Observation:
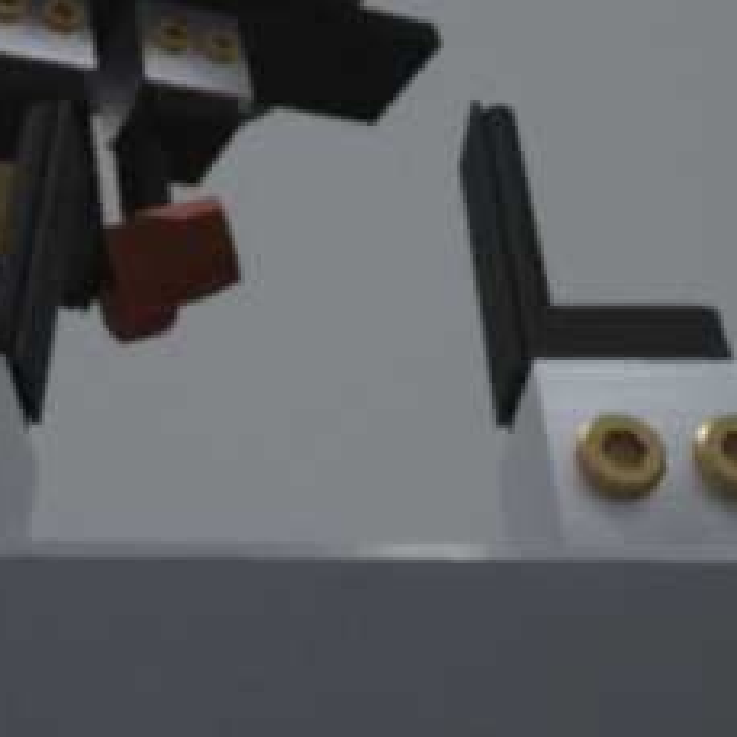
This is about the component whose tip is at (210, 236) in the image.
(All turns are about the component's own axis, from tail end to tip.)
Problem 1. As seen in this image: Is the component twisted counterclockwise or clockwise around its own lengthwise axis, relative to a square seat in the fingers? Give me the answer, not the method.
Counterclockwise
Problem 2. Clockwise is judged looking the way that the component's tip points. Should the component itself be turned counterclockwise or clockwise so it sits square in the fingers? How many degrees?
Counterclockwise, 17°
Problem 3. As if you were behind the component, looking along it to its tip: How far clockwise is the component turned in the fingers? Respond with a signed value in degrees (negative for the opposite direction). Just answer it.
17
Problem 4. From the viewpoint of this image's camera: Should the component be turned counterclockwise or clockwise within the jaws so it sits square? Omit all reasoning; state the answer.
Clockwise
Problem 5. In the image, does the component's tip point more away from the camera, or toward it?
Toward
